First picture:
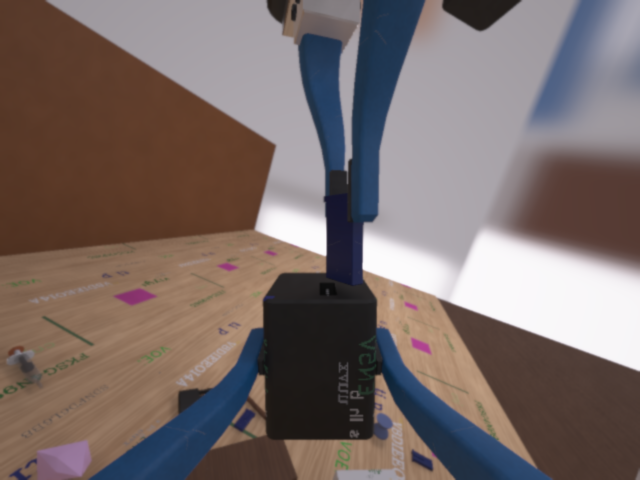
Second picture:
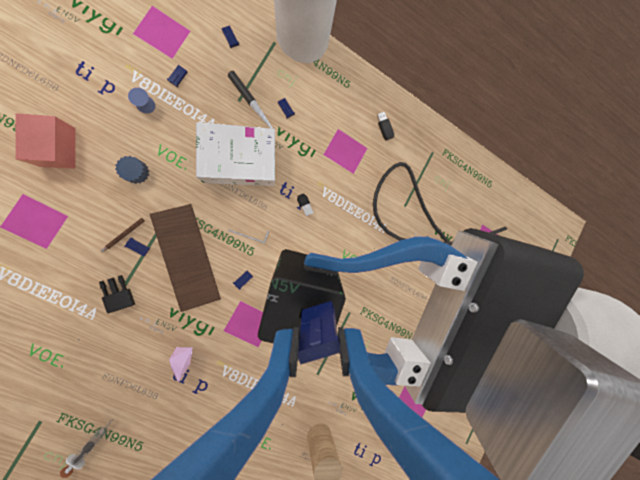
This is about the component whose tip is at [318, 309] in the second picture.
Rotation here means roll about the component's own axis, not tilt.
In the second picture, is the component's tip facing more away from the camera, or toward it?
Away

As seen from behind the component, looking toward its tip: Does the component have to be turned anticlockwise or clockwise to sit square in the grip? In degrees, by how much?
Clockwise, 18°

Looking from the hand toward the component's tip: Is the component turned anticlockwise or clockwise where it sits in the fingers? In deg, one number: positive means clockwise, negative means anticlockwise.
-18
